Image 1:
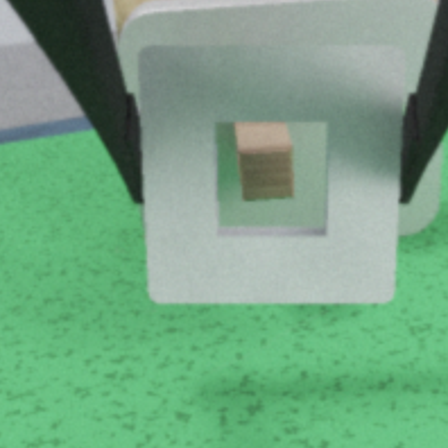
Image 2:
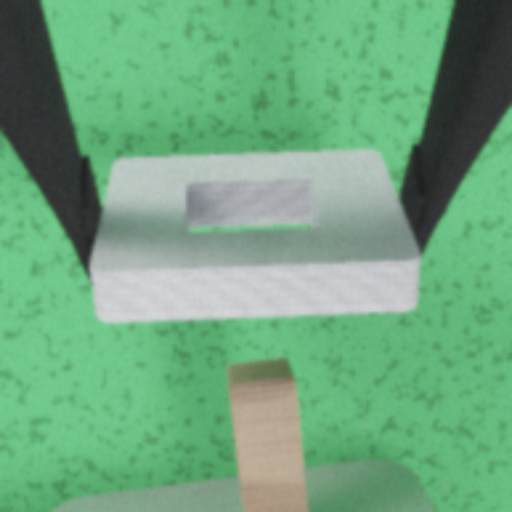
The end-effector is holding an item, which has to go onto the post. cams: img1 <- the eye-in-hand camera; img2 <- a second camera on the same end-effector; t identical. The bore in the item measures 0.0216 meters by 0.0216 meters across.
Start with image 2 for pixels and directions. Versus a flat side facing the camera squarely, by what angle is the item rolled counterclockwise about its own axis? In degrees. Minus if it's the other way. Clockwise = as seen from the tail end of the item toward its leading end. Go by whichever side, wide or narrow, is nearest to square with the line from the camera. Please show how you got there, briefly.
Across its leading end, its midline runs from [108, 255] to [395, 245]
Square to the camera, that would run from [108, 254] to [395, 246]
So it's rolled about 1° counterclockwise
Answer: 1
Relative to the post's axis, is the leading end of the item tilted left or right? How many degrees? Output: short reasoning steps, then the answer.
Leading end at [252, 250]
10 mm back along its center line: [250, 193]
If it were straight, that would be at [246, 191]
The difference has a component of 4.2 px right
At about 6.07 px/mm, that's 4.2 / 6.07 = 0.7 mm
Its tail end leans asin(0.7 / 10) = 4° that way, so its leading end points left
Answer: left, 4 degrees
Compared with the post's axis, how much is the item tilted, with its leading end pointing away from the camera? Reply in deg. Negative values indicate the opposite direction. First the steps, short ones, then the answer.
If it were straight, the item would be seen about 75° from end-on
It's seen about 66° from end-on
Its tail end leans 75 - 66 = 9° towards the camera, so its leading end points away from the camera
Answer: 9
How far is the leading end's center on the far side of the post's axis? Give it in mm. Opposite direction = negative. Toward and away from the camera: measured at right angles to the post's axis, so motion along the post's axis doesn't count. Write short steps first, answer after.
Image 2: leading end at [252, 250], post at [259, 370]
Image 1: leading end at [271, 174], post at [267, 175]
Let g be the gap along the axis, d the offset away from image 2's camera, and s the offset to the right in image 2
s ≈ 0.8 mm
In image 2 it looks 20.2 mm out along the axis: 0.93 g + 0.36 d = 20.2
In image 1 it looks 0.0 mm out along the axis: 0.31 g + 0.93 d - 0.19 s = 0.0
Solving: g = 24.9 mm, d = -8.1 mm
Answer: -8.1
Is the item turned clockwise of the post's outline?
Yes.
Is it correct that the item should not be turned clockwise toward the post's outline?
Yes
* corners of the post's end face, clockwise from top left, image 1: [242, 154], [289, 150], [291, 195], [245, 199]
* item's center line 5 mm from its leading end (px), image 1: [271, 178]
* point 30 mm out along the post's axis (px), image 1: [277, 221]
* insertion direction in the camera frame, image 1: [-0.07, -0.47, 0.88]
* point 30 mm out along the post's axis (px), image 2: [243, 210]
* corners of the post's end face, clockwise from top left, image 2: [229, 364], [284, 357], [291, 377], [233, 384]
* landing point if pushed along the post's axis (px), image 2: [265, 386]
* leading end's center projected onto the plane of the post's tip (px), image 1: [263, 140]
